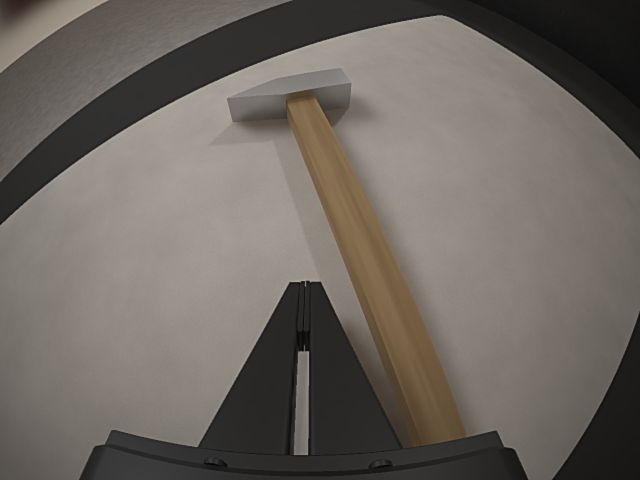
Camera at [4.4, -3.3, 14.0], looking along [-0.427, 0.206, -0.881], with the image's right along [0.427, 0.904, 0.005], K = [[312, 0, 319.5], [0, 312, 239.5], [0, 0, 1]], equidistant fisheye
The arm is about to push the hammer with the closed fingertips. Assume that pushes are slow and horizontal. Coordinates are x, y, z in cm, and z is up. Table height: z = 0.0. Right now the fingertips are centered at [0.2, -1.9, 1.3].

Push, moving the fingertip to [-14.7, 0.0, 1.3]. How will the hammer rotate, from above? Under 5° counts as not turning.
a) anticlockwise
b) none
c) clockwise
c

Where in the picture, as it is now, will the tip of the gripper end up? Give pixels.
[245, 93]

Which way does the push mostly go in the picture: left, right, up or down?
up

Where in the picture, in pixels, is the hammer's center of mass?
[306, 108]

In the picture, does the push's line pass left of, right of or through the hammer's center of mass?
Left of it
